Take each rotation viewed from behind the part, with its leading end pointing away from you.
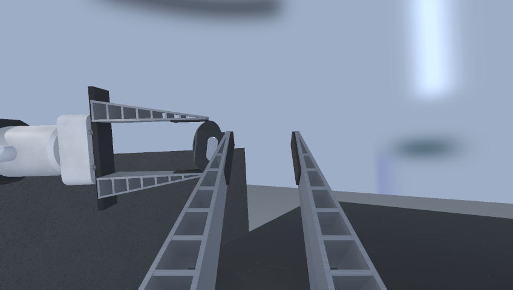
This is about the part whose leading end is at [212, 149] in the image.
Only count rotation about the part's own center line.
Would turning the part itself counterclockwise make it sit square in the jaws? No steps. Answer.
No
